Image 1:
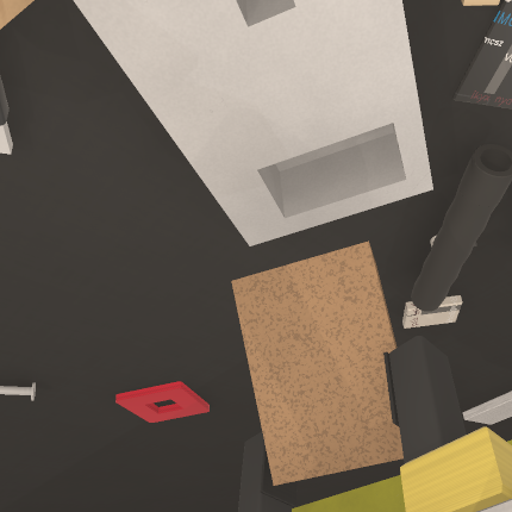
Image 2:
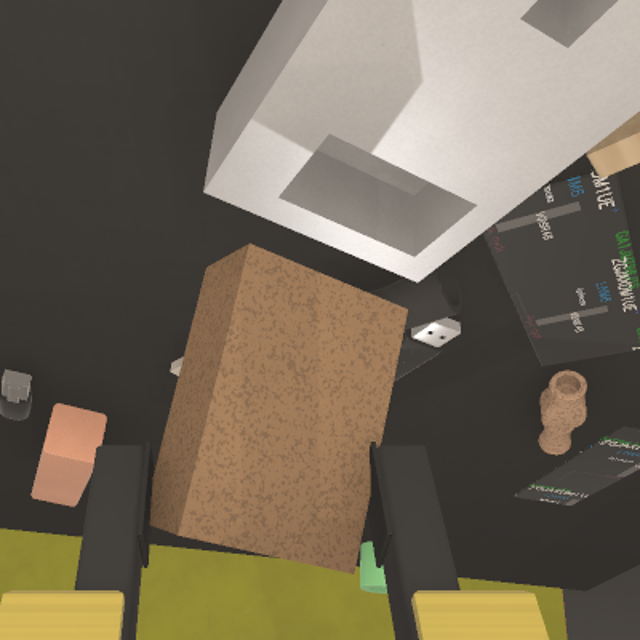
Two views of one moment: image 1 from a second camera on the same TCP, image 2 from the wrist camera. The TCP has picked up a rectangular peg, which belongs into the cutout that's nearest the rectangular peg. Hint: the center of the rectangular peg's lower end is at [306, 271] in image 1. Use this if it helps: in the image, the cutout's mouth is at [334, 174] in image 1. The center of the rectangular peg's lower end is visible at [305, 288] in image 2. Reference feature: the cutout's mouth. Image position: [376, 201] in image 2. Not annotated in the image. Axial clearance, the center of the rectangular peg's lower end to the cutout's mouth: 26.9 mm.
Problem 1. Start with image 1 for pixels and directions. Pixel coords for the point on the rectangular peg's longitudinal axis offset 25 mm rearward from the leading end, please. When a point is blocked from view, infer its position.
[326, 355]

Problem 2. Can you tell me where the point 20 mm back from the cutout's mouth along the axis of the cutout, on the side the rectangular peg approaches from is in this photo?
[343, 227]

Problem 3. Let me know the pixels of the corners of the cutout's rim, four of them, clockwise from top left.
[257, 169], [393, 122], [406, 179], [284, 218]

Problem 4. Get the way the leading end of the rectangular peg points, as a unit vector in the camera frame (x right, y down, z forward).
[-0.22, -0.97, 0.15]

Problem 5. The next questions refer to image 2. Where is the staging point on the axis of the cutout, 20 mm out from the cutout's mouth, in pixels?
[374, 270]

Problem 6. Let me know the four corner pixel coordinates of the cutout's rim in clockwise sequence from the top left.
[329, 133], [477, 205], [414, 257], [278, 197]

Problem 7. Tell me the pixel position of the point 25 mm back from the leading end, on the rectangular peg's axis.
[280, 399]

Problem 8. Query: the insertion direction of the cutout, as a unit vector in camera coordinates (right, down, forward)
[0.12, -0.89, 0.45]

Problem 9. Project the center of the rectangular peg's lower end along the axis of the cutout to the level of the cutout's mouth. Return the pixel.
[313, 194]

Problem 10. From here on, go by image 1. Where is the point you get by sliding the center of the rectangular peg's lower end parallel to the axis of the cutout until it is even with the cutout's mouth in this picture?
[297, 201]

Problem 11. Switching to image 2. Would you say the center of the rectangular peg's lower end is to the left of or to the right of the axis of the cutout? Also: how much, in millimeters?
14.6 mm left

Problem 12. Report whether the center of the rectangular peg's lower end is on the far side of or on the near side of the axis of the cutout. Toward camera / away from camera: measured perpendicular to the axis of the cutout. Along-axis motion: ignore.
near side

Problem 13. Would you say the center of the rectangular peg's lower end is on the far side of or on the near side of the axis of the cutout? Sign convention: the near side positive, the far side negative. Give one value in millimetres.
2.2

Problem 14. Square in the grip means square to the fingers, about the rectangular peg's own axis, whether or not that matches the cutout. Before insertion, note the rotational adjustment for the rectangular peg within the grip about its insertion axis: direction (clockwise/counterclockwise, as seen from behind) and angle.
Counterclockwise, 25°

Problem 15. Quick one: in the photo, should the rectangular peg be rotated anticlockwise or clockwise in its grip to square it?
It should be rotated anticlockwise in its grip.

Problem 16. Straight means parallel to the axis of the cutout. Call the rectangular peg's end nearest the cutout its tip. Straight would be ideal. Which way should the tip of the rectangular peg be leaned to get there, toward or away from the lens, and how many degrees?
Away from the lens, 17°

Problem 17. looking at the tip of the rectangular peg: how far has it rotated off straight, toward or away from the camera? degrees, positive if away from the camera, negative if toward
-17°

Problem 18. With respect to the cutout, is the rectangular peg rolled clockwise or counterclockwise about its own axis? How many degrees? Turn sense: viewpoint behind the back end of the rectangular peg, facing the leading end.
3° clockwise

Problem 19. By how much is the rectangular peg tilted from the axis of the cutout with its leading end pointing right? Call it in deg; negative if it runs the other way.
9

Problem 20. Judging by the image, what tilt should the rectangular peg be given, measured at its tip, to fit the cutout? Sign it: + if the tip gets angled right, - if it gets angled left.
-9°

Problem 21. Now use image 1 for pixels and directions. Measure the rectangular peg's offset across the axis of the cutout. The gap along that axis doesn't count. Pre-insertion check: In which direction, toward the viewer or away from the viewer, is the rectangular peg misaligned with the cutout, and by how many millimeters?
Away from the viewer, 8.5 mm

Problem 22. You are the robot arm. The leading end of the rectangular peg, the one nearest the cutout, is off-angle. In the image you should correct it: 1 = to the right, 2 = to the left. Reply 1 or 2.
1

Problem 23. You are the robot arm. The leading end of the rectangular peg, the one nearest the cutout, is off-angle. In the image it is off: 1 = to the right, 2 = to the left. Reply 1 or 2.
2
